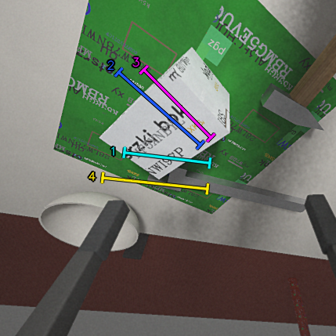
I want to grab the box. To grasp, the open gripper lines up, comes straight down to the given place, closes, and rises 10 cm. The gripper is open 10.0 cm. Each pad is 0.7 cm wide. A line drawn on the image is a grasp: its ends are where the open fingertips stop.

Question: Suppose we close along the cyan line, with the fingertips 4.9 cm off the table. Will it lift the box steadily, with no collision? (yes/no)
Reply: no
